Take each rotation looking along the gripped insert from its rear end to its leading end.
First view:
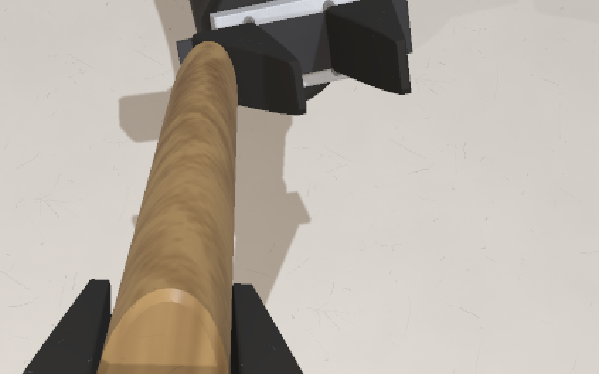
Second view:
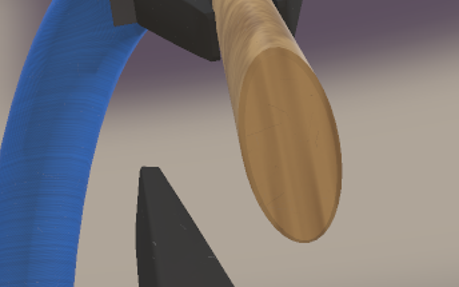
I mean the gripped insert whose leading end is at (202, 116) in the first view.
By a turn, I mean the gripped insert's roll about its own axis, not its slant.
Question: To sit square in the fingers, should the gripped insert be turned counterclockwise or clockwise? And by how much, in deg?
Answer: 5° counterclockwise

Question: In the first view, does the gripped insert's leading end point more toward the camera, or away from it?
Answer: Away
